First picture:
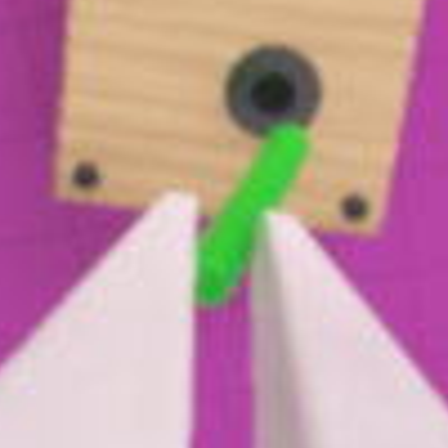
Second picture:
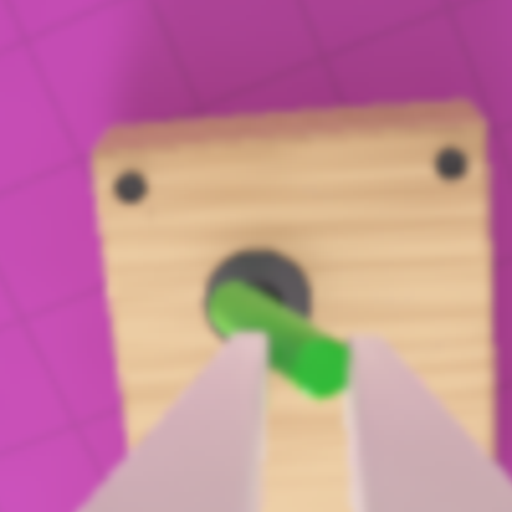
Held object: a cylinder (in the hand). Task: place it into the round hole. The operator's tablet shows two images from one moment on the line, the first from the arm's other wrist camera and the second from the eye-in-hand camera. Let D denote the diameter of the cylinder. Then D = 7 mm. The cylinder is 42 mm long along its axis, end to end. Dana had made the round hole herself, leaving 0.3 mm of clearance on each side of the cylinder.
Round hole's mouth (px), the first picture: (273, 94)
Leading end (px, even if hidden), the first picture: (290, 143)
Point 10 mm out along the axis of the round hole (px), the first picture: (276, 113)
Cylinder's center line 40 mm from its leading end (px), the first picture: (207, 278)
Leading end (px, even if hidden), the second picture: (232, 306)
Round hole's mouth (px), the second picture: (257, 303)
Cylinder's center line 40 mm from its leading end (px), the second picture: (320, 366)
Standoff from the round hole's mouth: 1.2 cm
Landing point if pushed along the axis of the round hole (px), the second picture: (237, 279)
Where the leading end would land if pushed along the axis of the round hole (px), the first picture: (286, 118)
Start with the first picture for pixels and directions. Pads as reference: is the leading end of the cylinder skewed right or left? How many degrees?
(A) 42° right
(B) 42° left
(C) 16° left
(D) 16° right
D
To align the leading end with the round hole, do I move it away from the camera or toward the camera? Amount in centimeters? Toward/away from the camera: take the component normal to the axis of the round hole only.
Toward, 0.5 cm
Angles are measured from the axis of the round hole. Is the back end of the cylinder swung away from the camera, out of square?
Yes
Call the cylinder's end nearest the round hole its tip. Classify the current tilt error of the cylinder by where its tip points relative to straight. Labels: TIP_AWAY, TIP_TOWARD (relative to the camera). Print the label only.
TIP_TOWARD
